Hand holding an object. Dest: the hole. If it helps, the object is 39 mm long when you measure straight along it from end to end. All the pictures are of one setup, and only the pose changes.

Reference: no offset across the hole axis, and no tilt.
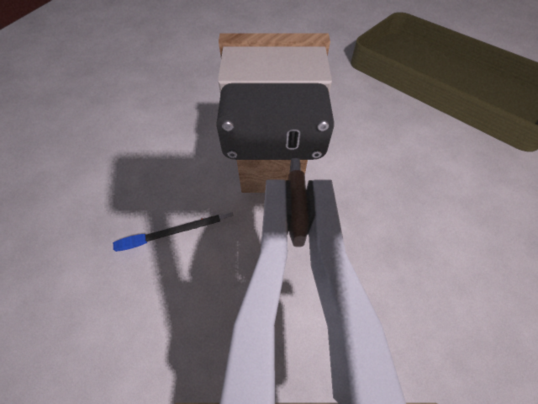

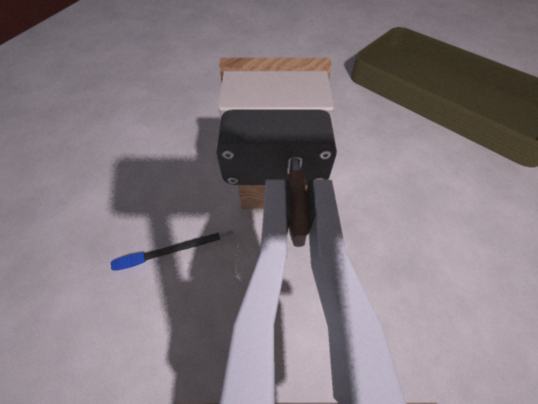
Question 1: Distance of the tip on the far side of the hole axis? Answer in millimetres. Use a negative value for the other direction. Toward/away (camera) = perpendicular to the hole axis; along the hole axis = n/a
-4.3
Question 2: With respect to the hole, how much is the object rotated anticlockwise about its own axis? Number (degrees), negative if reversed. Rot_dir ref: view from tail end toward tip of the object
+2
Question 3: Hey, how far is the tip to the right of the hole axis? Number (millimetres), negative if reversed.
0.0
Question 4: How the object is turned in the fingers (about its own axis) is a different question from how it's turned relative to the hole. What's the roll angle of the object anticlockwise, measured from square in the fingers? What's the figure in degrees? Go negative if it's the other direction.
+2
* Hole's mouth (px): (294, 166)
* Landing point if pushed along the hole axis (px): (294, 160)
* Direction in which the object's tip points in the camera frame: [0.00, -0.85, 0.53]

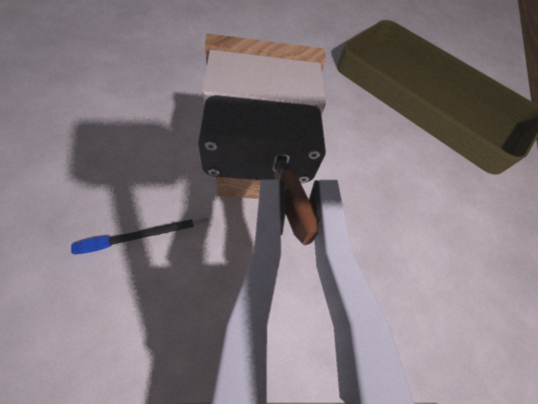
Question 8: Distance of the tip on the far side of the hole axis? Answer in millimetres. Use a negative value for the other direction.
+1.6
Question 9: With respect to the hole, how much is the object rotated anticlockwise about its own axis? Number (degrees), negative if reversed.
-3
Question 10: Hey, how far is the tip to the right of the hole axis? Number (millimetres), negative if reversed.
-0.4
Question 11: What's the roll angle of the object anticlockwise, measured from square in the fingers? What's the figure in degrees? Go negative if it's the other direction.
-9
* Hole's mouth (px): (280, 163)
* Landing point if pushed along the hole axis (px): (279, 165)
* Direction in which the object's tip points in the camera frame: [-0.29, -0.80, 0.53]

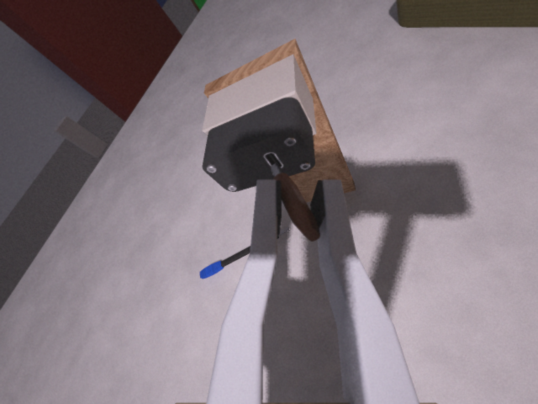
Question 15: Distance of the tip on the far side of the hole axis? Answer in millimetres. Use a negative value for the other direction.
-3.6
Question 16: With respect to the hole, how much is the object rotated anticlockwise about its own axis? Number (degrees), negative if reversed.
+3
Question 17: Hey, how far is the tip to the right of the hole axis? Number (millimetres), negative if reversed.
+2.3
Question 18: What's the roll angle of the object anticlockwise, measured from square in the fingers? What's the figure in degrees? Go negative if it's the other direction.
+32
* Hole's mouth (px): (273, 161)
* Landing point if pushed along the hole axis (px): (278, 156)
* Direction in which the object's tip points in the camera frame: [-0.32, -0.73, 0.61]
